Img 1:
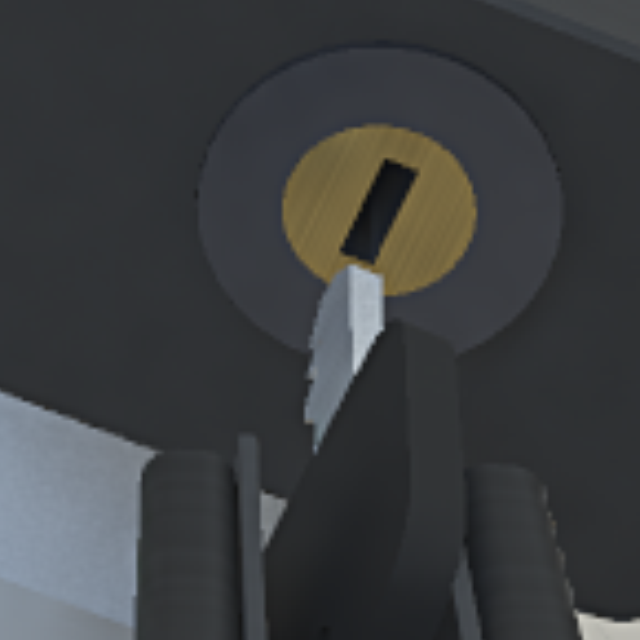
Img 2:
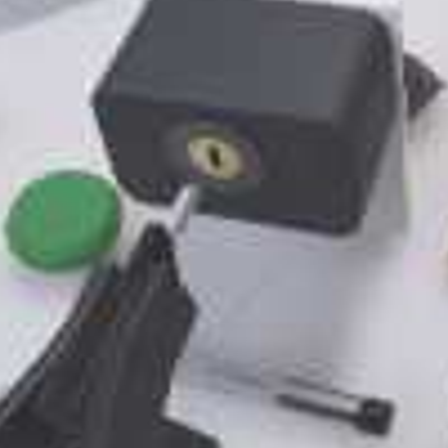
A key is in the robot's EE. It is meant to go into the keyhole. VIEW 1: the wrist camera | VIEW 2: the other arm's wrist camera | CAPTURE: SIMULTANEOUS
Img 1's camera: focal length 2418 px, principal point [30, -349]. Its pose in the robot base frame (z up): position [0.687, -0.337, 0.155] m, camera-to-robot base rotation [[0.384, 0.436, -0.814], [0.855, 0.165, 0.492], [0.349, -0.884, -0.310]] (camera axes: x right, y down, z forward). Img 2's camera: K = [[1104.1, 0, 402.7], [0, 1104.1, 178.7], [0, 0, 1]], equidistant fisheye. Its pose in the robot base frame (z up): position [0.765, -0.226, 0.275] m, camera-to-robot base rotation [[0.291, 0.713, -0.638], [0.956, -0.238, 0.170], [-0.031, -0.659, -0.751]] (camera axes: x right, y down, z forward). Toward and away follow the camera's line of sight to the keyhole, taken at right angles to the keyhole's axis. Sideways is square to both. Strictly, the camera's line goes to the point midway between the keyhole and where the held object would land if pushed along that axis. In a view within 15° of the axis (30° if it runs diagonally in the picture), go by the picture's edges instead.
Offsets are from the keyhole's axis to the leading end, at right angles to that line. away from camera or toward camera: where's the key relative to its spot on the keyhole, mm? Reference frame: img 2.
away from camera, 2.7 mm
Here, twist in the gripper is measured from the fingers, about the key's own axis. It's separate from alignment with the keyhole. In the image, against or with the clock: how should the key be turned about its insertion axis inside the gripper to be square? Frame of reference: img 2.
against the clock
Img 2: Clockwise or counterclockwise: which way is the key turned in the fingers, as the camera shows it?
clockwise
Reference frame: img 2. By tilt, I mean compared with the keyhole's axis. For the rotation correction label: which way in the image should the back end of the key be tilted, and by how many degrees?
Right, 1.6°
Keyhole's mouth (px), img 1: [378, 211]
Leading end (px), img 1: [342, 293]
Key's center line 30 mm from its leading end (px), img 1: [342, 575]
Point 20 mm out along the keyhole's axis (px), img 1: [391, 371]
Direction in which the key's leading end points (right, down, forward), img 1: [0.12, -0.28, 0.95]
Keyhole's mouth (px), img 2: [215, 157]
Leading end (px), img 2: [195, 189]
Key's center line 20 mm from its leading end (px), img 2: [164, 251]
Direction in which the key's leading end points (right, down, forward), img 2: [0.26, -0.73, 0.63]
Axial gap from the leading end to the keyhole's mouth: 9.5 mm
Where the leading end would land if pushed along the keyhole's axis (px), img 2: [207, 161]
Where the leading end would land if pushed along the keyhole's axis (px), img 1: [339, 222]
